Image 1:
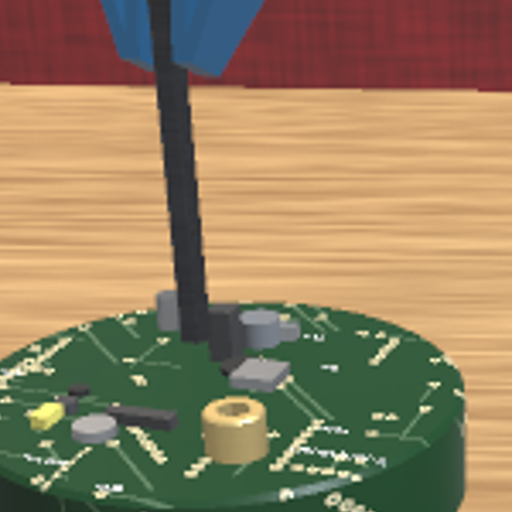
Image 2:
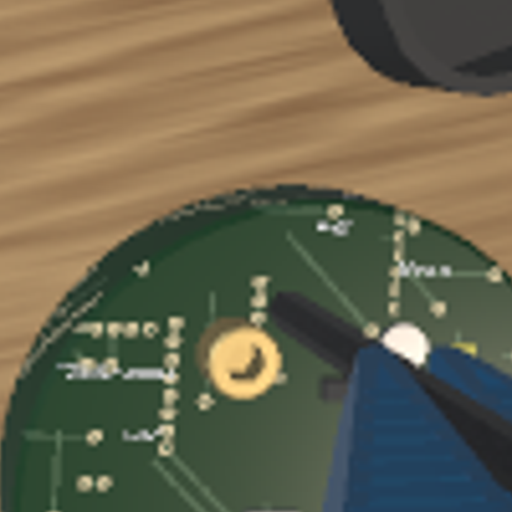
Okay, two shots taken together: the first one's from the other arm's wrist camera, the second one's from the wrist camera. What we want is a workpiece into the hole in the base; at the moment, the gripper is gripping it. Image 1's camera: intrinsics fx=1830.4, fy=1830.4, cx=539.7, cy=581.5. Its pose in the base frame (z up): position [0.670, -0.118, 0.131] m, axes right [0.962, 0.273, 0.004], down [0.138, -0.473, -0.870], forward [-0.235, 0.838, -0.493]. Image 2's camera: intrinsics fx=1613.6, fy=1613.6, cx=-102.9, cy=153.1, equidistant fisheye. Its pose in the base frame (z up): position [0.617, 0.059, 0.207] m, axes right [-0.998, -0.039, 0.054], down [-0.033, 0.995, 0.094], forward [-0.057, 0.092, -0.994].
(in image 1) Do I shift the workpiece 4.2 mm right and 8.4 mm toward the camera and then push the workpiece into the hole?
No. That move goes the wrong way. Move the workpiece 4.2 mm right and 8.4 mm away from the camera. Then guide it straight in.
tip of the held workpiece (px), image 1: (196, 338)
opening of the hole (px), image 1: (233, 409)
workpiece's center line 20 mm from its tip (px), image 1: (182, 193)
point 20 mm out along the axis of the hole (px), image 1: (222, 275)
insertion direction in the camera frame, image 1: [0.00, 0.87, 0.49]
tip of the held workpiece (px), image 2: (285, 308)
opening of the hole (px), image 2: (245, 363)
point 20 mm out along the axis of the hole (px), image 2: (293, 404)
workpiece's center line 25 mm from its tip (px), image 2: (359, 357)
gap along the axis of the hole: 14.4 mm
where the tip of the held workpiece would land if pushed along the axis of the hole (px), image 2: (251, 286)
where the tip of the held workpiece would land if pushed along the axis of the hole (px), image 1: (205, 436)
